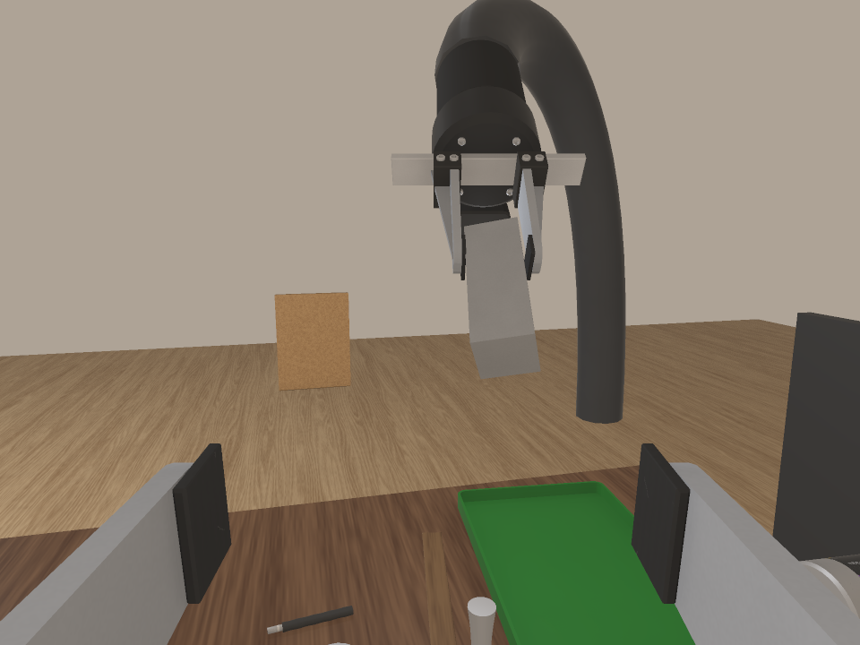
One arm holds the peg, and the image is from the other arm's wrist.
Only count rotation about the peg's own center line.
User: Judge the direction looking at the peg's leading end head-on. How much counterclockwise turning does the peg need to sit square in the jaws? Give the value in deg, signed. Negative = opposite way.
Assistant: -13
